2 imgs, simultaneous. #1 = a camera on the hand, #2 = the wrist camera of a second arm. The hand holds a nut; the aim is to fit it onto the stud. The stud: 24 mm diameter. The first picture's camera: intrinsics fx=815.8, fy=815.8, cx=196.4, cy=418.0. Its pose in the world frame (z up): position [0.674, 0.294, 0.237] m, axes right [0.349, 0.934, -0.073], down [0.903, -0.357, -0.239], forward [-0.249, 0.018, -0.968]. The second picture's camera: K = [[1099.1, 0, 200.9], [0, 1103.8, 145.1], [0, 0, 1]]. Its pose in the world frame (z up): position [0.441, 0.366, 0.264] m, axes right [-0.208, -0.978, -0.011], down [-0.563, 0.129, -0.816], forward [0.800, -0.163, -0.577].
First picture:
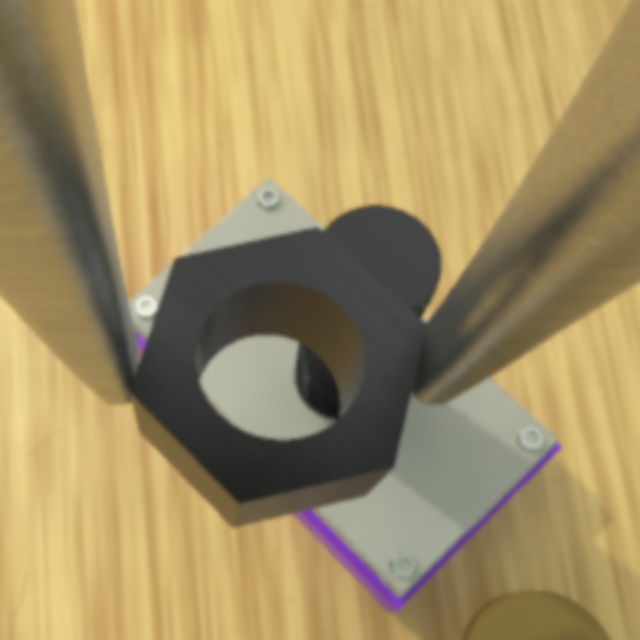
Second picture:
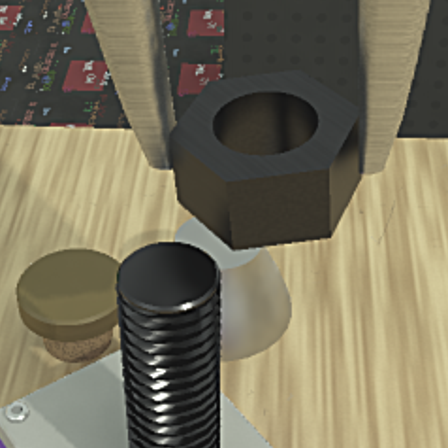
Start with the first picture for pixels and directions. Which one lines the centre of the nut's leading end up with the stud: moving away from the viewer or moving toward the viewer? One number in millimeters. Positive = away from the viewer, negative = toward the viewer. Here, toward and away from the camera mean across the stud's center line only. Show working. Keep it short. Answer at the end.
The first picture: bottom at (268, 402), stud at (377, 261)
The second picture: bottom at (270, 190), stud at (168, 273)
Let g be the gap along the axis, d the offset away from the first picture's camera, and s the offset to the right in the first picture
s ≈ -12.9 mm
In the first picture it looks -27.0 mm out along the axis: 0.44 g + 0.9 d + 0.09 s = -27.0
In the second picture it looks 18.3 mm out along the axis: 0.75 g - 0.6 d + 0.29 s = 18.3
Solving: g = 4.6 mm, d = -31.0 mm
Final answer: 31.0
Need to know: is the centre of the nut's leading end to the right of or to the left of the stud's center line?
left
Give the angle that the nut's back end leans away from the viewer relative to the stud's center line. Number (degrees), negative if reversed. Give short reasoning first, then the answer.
If it were straight, the nut would be seen about 15° from end-on
It's seen about 19° from end-on
Its back end leans 19 - 15 = 4° away from the viewer, so its bottom points toward the viewer
Final answer: 4
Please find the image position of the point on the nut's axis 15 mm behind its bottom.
(276, 371)
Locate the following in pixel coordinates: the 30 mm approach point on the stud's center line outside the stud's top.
(406, 172)
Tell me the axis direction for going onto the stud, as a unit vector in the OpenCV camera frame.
[0.07, 0.24, 0.97]
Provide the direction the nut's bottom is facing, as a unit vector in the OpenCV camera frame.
[0.00, 0.29, 0.96]
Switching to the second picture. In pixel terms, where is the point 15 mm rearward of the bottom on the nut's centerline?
(266, 141)
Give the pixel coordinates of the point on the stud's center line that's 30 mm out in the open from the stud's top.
(163, 164)
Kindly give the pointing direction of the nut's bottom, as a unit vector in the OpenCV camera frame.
[0.09, 0.79, 0.61]
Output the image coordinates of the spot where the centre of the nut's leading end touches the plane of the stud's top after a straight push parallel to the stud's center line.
(269, 205)
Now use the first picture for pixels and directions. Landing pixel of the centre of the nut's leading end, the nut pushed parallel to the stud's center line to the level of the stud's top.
(268, 409)
